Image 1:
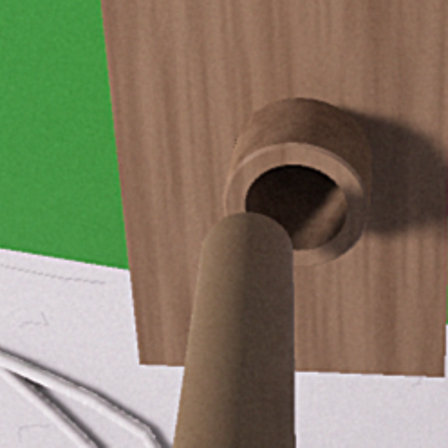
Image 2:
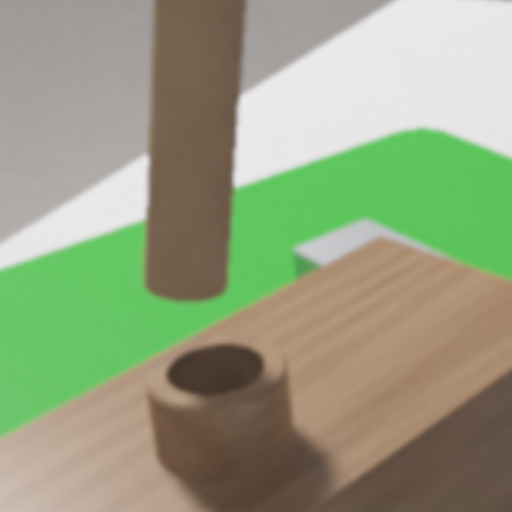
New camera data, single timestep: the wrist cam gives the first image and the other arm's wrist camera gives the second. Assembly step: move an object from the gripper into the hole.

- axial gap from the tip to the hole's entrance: 10.0 mm
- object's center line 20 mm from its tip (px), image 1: [240, 360]
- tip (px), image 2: [185, 284]
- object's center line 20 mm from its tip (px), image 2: [193, 128]
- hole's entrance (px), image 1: [295, 208]
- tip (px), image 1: [247, 254]
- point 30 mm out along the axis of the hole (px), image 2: [184, 140]
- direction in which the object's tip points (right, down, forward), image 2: [-0.13, 0.90, 0.42]
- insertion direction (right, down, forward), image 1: [0.10, -0.39, 0.92]
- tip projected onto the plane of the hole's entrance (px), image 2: [195, 354]
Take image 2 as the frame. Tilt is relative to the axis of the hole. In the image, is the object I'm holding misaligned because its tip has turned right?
No
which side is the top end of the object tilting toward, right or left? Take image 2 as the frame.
right
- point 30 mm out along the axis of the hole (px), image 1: [270, 395]
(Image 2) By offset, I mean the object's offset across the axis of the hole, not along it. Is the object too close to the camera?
No.
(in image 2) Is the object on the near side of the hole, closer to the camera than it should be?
No
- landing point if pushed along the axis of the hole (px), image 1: [257, 201]
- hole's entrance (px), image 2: [215, 368]
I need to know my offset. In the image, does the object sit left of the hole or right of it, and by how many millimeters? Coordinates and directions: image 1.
Left of it, 4.6 mm
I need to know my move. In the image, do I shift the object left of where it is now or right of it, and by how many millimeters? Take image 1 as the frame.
Right of it, 4.6 mm
